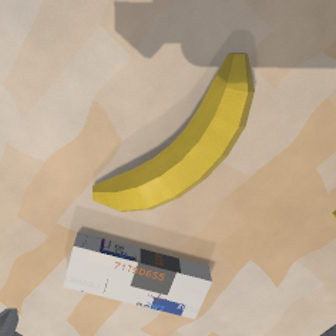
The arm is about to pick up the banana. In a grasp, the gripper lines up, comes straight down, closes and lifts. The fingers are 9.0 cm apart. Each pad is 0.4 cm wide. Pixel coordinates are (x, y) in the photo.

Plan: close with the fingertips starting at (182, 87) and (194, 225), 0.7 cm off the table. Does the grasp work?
Yes
